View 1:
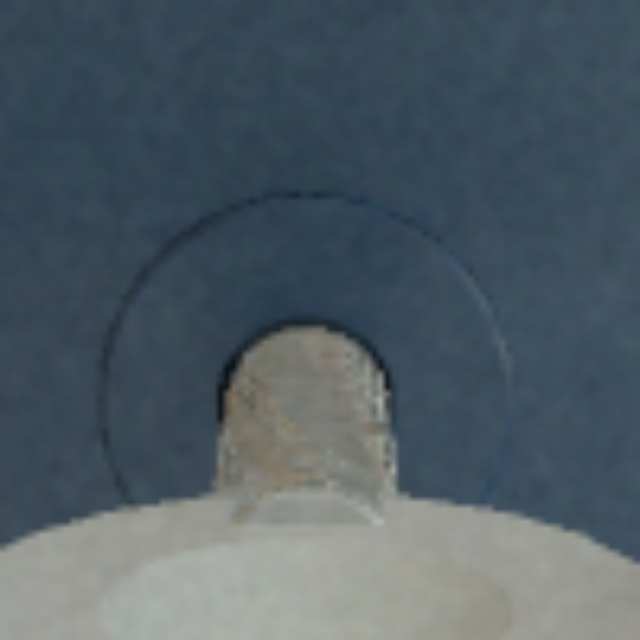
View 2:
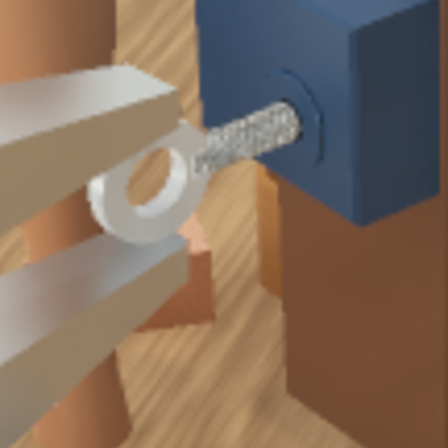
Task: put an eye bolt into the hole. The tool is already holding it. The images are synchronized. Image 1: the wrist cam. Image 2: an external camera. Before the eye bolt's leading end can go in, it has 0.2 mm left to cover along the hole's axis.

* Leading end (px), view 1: (306, 402)
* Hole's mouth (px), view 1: (305, 404)
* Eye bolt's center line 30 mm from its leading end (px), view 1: (306, 622)
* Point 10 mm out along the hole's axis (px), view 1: (305, 463)
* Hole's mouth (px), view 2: (289, 120)
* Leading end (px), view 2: (288, 120)
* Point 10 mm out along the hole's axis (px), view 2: (250, 136)
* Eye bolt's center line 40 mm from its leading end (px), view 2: (128, 185)
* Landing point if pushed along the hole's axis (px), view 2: (289, 120)
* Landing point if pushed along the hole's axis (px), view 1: (306, 401)
